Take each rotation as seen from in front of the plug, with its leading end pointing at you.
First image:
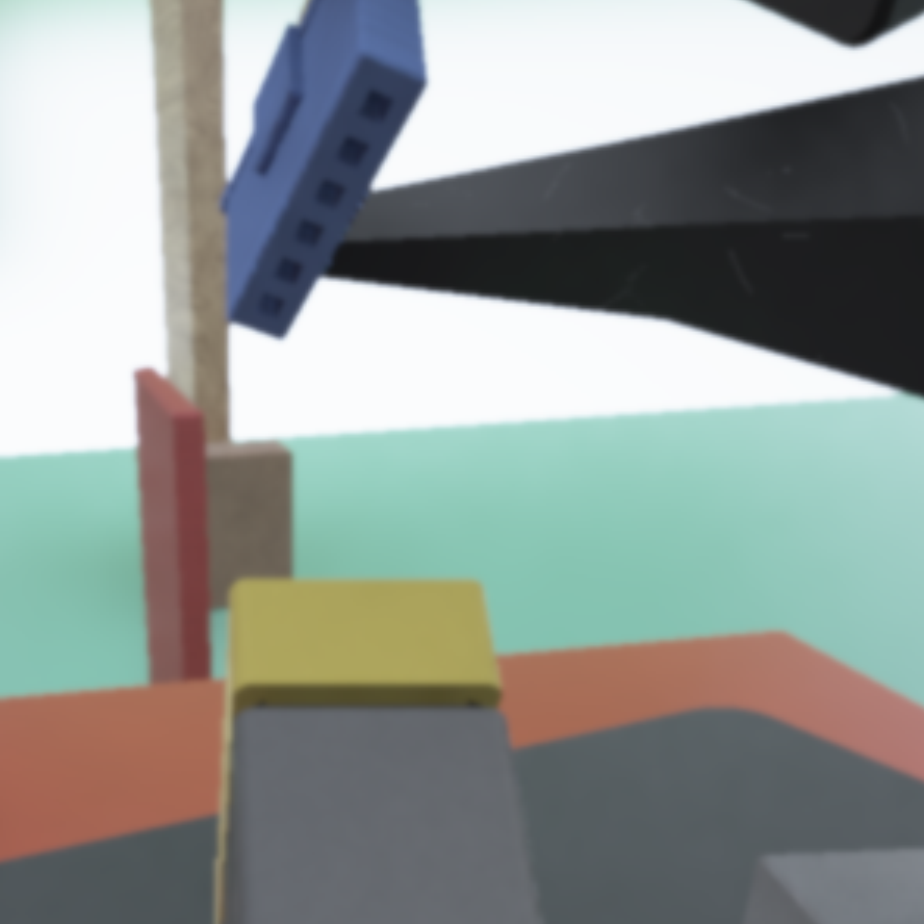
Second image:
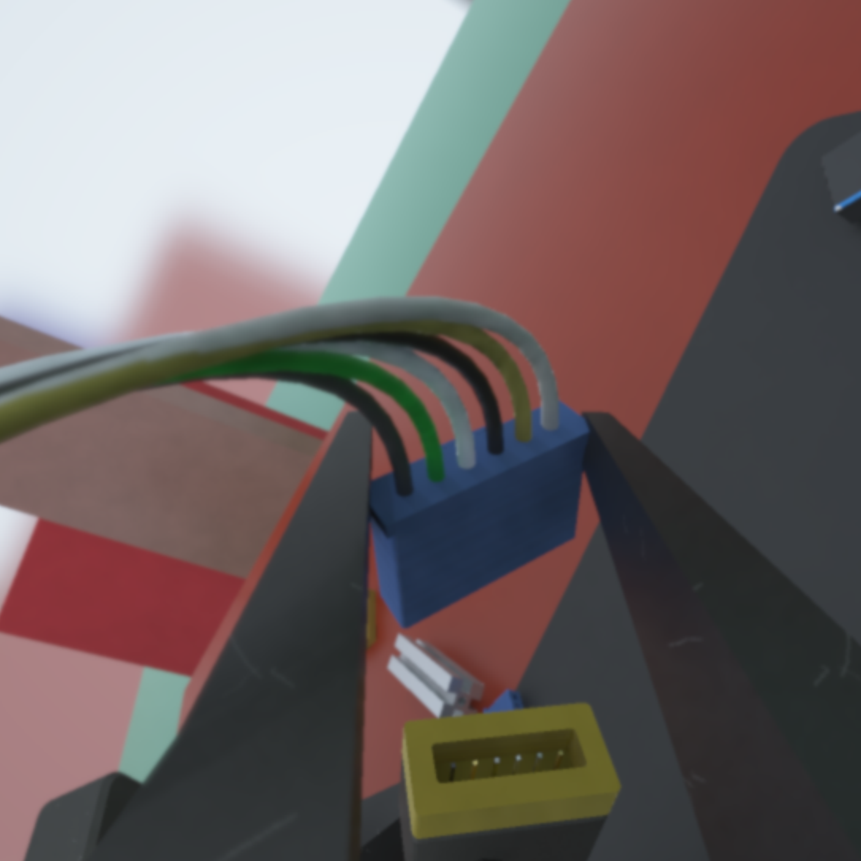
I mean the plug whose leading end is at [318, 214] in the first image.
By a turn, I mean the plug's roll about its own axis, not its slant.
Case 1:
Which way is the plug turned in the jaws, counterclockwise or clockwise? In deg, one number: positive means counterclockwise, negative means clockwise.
-28.2

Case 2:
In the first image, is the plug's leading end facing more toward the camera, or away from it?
Toward
